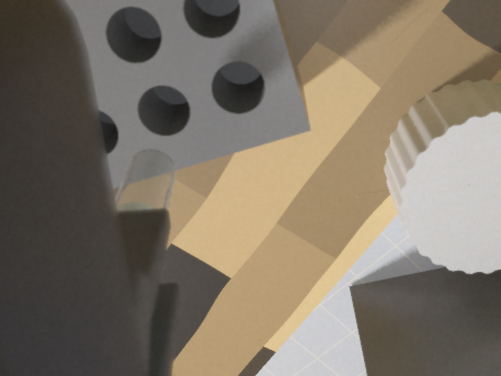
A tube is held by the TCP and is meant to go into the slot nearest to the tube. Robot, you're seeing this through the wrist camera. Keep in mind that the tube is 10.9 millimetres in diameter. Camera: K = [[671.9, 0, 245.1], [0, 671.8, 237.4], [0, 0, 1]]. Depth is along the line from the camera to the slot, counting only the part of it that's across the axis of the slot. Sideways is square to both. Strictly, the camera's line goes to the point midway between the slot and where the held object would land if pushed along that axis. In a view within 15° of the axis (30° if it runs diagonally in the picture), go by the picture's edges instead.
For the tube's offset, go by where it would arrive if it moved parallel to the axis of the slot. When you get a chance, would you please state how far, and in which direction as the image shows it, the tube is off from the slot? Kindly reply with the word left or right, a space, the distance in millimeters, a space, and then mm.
right 2.1 mm

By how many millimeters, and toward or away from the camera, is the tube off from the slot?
5.4 mm away from the camera.

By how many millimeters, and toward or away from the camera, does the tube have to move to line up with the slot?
5.4 mm toward the camera.
